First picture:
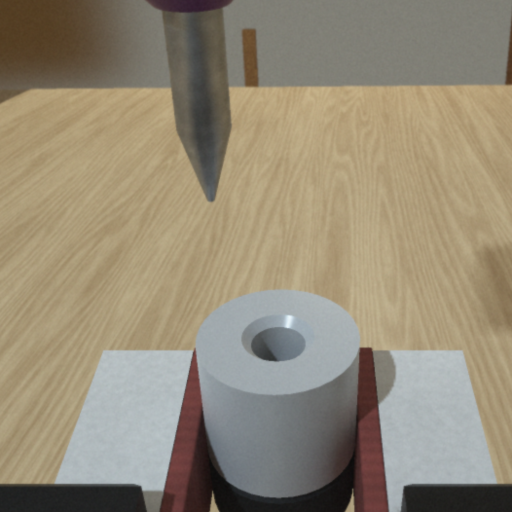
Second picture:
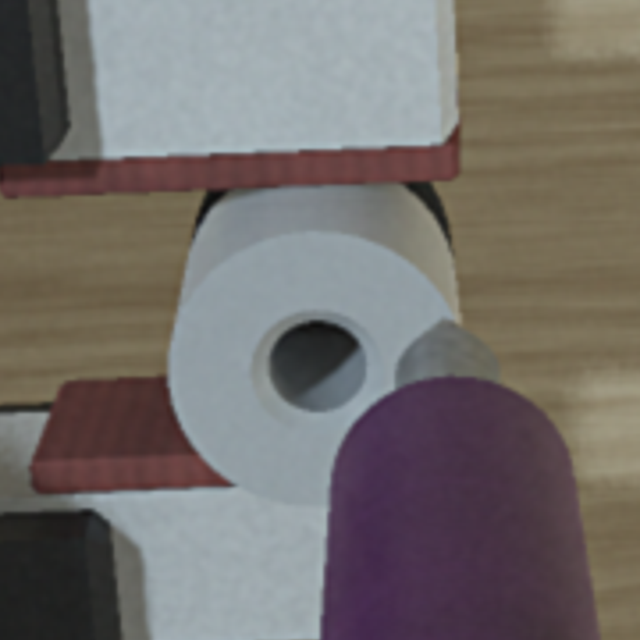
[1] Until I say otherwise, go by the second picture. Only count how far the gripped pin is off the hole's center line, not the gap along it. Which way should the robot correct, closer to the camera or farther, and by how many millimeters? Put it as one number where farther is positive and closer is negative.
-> +7.3 mm
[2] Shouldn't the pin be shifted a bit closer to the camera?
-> No
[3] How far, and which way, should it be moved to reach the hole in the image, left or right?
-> 7.2 mm left
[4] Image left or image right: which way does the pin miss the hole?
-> Image right
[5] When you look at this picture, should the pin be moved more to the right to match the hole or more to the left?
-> left
